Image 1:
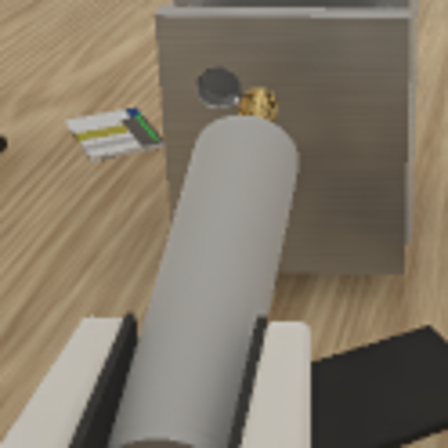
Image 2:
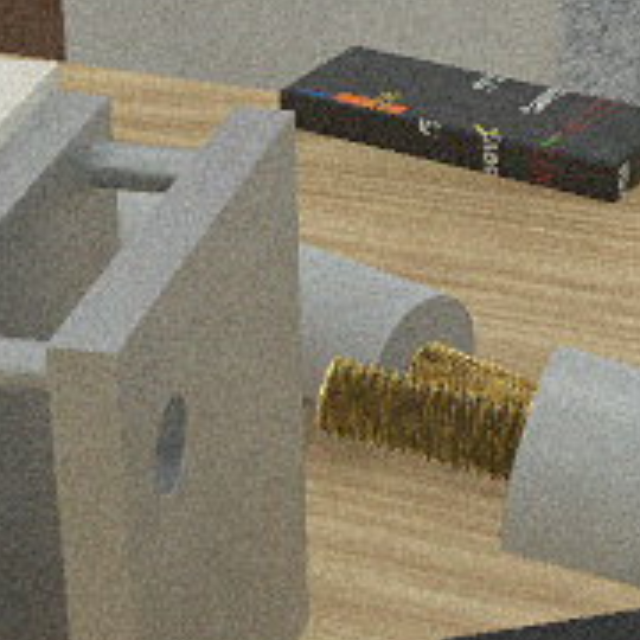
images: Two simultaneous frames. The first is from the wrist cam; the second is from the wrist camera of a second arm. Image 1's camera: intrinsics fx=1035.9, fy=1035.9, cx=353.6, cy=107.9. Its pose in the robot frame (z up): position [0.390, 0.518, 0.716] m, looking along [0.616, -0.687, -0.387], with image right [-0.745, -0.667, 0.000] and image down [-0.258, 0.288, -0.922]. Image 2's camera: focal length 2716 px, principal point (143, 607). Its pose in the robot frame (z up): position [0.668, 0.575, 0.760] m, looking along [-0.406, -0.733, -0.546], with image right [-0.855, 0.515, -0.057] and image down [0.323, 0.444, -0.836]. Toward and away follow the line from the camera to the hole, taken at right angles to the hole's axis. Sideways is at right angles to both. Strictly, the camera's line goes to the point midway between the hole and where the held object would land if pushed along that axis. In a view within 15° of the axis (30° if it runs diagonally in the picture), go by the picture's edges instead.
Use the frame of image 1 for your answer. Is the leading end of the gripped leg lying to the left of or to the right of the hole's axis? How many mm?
9 mm right
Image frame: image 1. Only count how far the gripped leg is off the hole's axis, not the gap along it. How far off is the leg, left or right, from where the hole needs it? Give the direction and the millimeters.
9 mm right
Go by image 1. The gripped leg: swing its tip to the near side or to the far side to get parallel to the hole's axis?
far side
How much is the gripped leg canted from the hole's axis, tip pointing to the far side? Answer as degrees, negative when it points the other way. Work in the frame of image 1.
-9
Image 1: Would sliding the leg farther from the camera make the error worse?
No
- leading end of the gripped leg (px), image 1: (260, 103)
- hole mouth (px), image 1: (218, 88)
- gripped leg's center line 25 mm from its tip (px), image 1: (243, 172)
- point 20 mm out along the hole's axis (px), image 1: (202, 124)
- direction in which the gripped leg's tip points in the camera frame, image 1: [0.05, -0.53, 0.85]
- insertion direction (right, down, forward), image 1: [0.04, -0.39, 0.92]
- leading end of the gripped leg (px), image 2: (326, 393)
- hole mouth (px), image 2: (172, 446)
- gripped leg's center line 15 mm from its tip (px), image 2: (474, 433)
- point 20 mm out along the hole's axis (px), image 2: (374, 471)
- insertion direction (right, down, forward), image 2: [-0.94, -0.14, 0.31]
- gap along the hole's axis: 12 mm
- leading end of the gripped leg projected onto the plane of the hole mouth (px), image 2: (207, 379)
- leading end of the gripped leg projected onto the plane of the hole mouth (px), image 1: (266, 82)
